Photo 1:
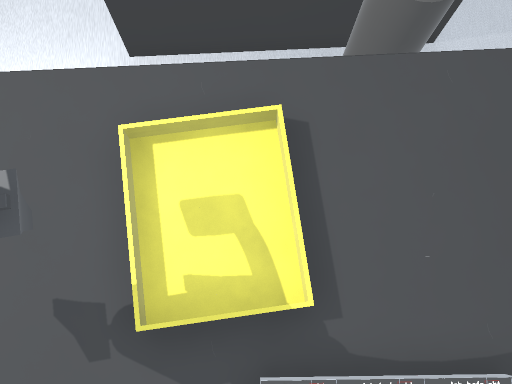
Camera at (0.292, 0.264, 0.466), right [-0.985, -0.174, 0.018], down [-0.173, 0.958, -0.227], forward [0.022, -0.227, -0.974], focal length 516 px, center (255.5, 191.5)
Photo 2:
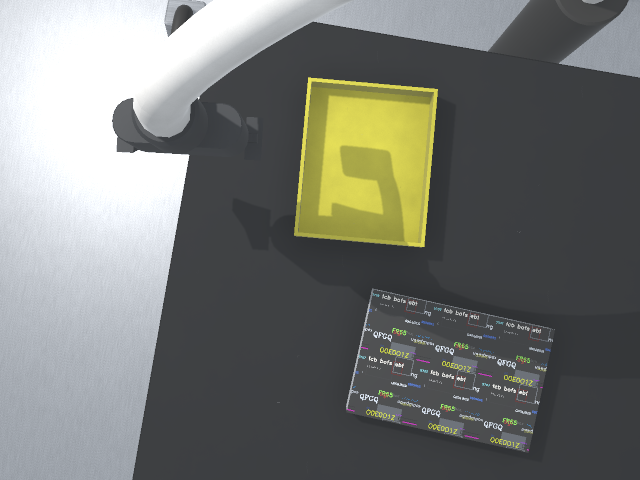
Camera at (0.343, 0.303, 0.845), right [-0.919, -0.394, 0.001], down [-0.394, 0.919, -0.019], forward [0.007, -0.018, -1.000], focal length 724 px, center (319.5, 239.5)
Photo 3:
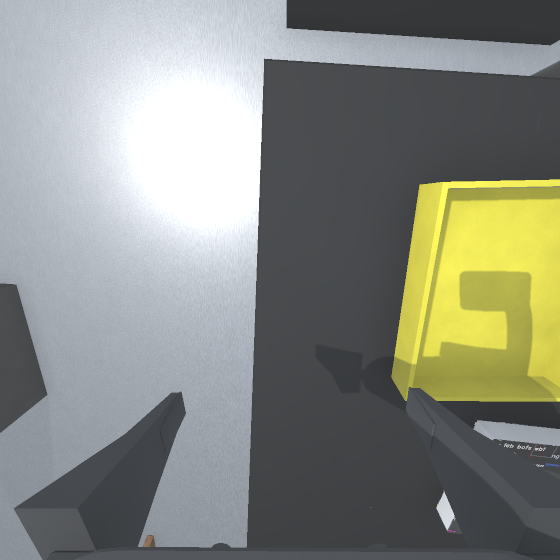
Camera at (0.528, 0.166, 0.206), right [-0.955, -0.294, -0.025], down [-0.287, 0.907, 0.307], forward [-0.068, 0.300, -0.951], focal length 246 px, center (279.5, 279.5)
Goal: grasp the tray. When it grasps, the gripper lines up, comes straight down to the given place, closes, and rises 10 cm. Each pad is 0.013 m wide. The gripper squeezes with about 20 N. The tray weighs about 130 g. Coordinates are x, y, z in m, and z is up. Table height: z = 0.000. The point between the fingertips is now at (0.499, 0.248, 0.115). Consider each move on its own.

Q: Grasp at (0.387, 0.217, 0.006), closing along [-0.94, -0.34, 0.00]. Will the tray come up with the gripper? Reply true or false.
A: true

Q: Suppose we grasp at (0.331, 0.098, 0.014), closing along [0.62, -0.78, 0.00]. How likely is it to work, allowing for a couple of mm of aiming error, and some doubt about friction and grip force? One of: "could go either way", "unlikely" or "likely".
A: likely

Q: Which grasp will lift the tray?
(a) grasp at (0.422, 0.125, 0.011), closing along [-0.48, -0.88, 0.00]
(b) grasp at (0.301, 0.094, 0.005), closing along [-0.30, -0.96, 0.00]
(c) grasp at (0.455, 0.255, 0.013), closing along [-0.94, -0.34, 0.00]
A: (b)

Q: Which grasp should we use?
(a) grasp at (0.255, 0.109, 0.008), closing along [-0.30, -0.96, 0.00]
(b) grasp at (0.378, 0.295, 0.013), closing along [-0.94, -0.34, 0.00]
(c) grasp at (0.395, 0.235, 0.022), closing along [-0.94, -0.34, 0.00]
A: (c)

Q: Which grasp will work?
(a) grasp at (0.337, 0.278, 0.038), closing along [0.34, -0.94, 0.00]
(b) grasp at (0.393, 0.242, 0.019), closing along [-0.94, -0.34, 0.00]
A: (b)

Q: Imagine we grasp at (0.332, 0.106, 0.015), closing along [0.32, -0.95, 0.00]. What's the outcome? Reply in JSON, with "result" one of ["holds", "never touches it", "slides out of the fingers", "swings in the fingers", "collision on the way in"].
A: {"result": "holds"}
